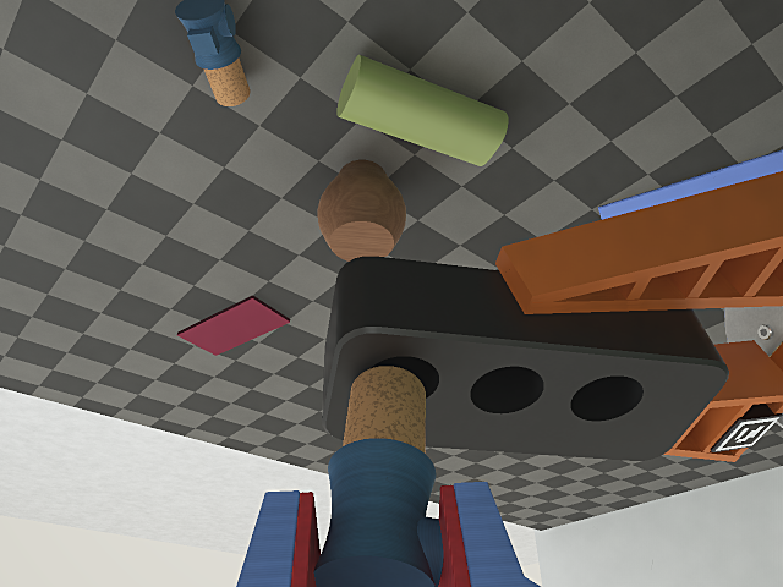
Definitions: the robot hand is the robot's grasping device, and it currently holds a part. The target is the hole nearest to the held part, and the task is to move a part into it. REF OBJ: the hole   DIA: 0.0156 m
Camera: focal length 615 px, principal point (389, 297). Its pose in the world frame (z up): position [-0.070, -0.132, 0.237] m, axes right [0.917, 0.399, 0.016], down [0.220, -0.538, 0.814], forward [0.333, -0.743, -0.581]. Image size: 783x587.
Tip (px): (388, 391)
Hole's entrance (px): (401, 381)
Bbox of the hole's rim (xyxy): [363, 356, 439, 405]
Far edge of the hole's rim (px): (403, 405)
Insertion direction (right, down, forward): [-0.05, -0.67, 0.74]
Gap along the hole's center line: 1.9 mm
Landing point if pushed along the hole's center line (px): (388, 384)

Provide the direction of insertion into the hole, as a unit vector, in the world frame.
[0.05, -0.21, -0.98]

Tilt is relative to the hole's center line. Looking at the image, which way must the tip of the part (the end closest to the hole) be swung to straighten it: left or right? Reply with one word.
left

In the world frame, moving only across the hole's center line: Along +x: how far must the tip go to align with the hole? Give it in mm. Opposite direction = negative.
+2.4

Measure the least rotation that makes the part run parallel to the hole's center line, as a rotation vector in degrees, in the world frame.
[2, 7, -1]

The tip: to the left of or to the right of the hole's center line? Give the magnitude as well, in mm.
2.8 mm left

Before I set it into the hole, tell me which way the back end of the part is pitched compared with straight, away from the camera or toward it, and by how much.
Toward the camera by 4.6°

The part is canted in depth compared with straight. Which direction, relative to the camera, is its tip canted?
Away from the camera
